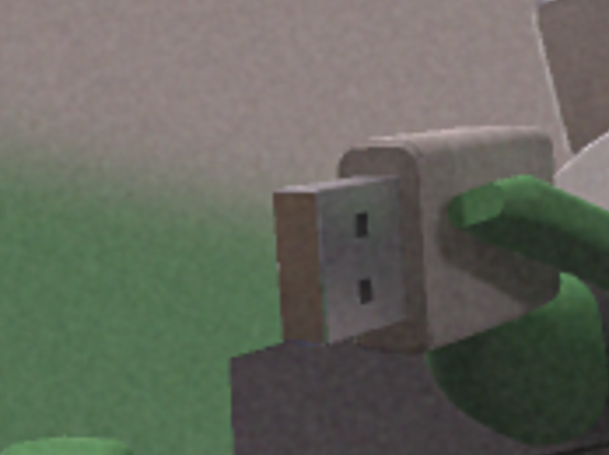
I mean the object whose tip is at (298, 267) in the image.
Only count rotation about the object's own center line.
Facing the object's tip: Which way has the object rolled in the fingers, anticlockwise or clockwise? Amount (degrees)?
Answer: 16.1° clockwise
